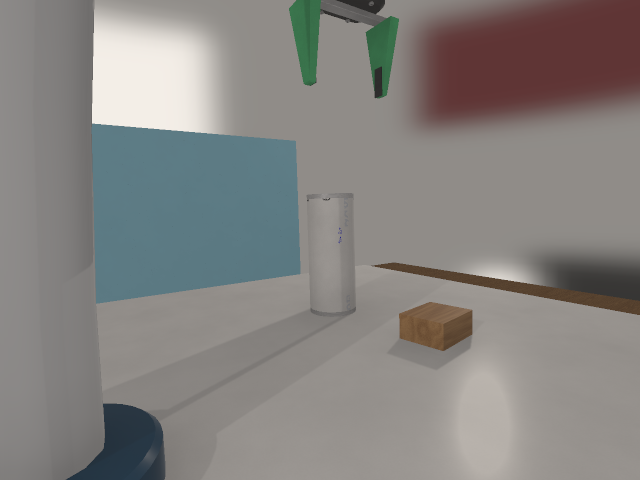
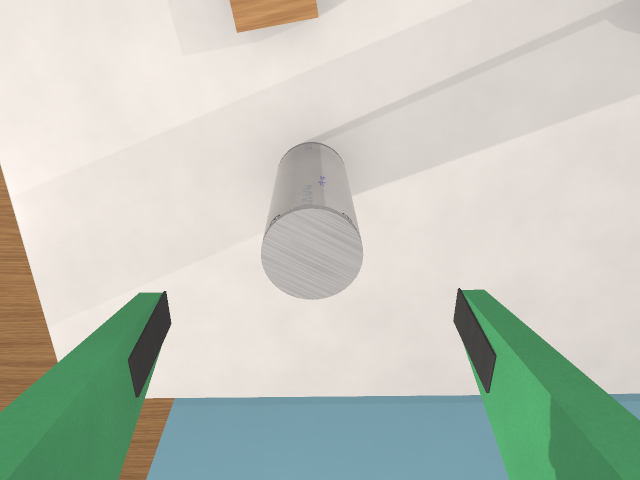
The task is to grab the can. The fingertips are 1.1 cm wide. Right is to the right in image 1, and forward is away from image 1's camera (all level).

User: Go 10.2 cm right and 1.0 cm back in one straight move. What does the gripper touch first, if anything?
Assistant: Nothing
